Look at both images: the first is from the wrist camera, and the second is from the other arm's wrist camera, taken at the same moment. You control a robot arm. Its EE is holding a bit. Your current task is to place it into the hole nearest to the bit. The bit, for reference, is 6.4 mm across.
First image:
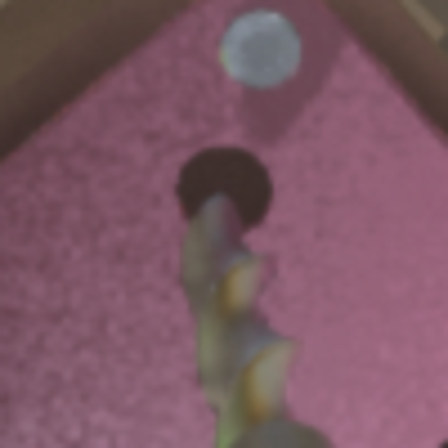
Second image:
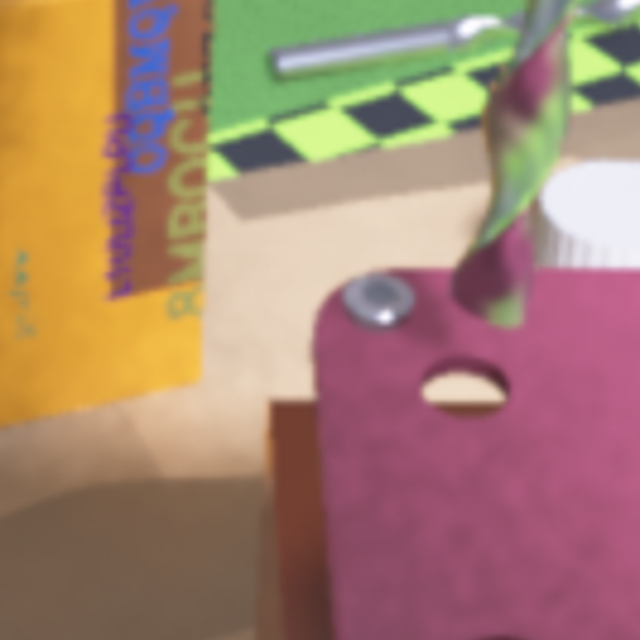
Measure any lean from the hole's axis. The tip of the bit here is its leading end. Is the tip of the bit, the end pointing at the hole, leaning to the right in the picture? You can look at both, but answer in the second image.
No

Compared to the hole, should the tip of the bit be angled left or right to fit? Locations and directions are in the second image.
Right.

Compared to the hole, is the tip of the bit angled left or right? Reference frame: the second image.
Left.

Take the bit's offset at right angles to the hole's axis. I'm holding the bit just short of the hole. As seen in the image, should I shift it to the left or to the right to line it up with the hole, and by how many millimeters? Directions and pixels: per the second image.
To the left, 1 mm

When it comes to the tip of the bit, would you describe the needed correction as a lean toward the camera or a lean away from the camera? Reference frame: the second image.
Away
